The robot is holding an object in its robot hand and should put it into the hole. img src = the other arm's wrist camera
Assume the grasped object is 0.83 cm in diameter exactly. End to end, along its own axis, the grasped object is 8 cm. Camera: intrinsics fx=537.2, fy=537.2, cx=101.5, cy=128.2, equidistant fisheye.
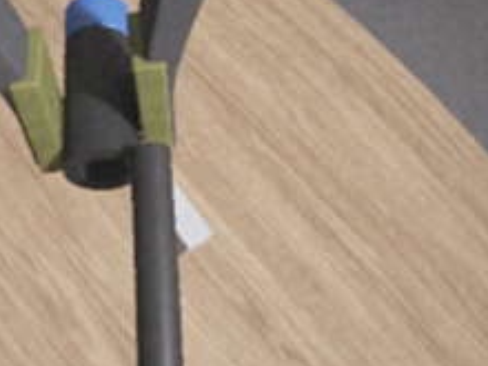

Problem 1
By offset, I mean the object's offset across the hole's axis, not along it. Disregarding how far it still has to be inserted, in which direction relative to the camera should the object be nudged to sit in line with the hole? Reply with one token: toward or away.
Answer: away
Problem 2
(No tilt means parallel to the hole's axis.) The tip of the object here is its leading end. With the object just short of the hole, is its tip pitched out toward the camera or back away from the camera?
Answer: Out toward the camera
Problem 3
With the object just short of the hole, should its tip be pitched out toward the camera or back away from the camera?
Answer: Back away from the camera
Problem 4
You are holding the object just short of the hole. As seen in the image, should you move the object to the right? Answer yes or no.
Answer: No
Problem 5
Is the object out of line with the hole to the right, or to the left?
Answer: right
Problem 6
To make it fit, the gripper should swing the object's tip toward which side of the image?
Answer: Left
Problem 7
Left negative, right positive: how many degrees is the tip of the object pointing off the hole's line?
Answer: 2°
